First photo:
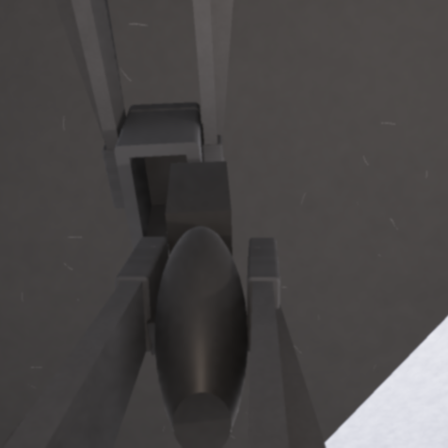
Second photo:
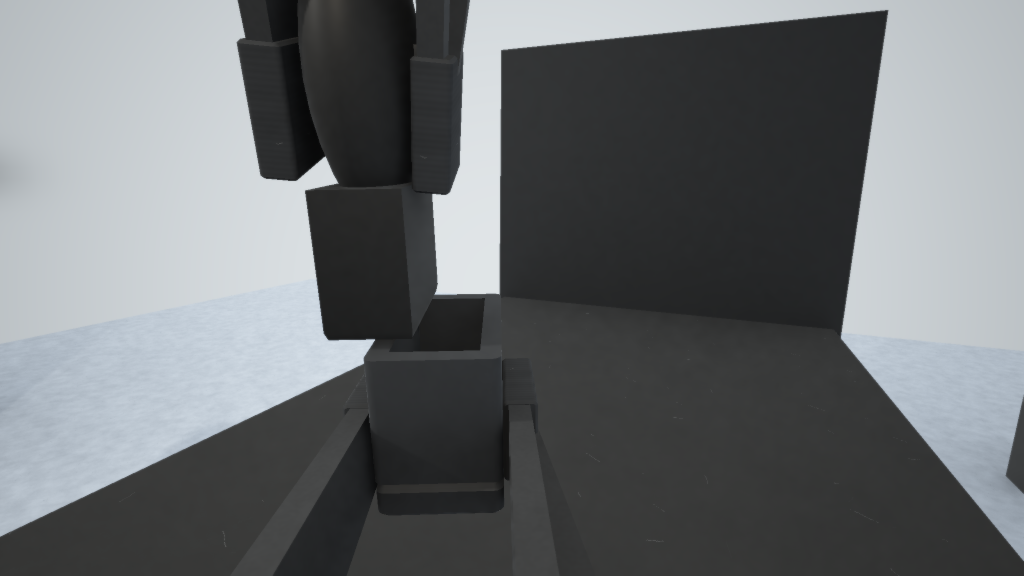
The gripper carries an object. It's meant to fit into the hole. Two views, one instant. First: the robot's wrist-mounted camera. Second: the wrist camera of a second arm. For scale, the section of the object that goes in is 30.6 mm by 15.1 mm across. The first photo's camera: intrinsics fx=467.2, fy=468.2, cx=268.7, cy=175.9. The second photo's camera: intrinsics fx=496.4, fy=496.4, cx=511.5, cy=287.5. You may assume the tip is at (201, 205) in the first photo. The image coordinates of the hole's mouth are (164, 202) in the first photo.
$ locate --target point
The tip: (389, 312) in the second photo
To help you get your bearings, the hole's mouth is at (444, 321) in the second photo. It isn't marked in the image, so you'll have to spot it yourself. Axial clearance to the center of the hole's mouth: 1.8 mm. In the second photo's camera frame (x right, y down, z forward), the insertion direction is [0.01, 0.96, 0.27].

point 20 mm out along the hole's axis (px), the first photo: (158, 245)
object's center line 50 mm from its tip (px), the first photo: (202, 343)
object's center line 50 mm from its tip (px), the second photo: (364, 38)
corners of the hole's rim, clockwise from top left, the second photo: (417, 299), (484, 298), (480, 350), (388, 352)
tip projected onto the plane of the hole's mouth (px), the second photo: (390, 320)
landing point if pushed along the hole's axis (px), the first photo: (201, 202)

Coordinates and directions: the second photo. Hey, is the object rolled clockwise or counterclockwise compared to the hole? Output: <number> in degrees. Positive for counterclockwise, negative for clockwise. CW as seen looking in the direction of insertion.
-1

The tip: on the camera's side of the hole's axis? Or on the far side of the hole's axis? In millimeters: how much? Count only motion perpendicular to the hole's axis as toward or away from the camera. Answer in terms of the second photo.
far side, 2.6 mm

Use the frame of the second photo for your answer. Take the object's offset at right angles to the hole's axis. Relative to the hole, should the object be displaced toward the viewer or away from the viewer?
Toward the viewer

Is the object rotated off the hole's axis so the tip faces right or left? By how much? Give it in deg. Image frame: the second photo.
right, 1°

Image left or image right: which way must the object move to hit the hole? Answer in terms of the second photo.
Image right
